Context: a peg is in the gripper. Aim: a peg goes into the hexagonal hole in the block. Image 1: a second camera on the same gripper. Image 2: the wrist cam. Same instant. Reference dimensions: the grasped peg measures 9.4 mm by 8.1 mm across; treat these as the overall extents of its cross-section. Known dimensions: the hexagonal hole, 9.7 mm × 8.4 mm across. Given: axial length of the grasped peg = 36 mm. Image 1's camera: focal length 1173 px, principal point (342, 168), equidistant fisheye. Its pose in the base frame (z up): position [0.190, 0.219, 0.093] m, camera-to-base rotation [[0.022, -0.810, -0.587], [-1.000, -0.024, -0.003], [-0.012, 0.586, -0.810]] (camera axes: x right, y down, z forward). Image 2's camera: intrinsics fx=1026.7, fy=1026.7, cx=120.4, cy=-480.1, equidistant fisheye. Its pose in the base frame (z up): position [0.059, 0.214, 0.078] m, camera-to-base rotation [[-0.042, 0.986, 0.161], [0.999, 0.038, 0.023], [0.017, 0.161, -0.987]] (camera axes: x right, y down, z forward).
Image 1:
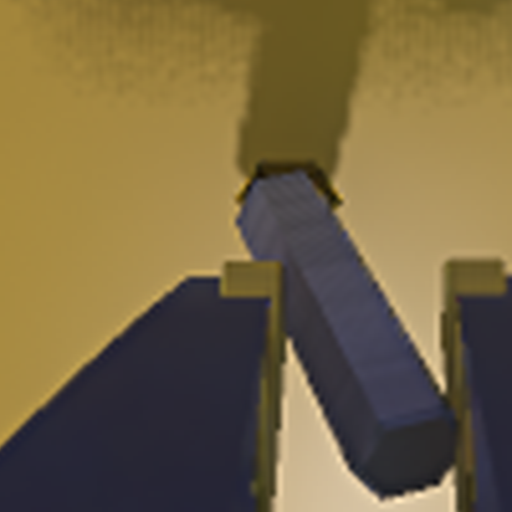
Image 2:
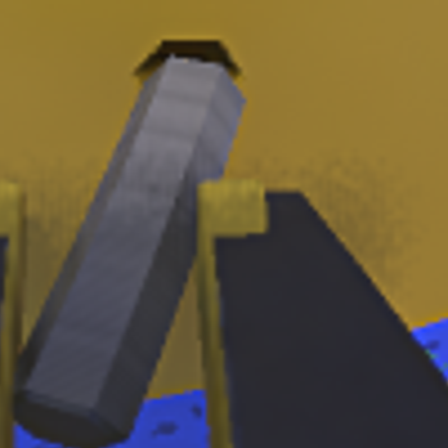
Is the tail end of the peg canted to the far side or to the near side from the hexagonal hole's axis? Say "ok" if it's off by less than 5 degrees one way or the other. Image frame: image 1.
Near side
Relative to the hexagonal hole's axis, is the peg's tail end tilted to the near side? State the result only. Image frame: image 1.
Yes
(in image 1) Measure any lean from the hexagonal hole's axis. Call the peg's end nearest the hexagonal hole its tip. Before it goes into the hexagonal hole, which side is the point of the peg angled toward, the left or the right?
It's angled toward the left.
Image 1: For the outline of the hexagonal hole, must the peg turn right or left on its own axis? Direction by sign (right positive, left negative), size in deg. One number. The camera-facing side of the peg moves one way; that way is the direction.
2
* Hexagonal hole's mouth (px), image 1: (288, 200)
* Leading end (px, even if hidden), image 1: (281, 209)
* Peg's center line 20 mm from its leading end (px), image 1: (345, 330)
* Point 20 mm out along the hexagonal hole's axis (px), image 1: (277, 345)
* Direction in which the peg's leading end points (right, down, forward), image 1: [-0.30, -0.47, 0.83]
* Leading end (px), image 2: (196, 87)
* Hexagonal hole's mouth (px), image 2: (187, 78)
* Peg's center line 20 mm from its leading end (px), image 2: (130, 258)
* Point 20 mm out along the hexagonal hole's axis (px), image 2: (206, 237)
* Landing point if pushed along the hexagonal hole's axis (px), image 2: (195, 77)
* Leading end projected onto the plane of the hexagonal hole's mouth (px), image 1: (282, 200)
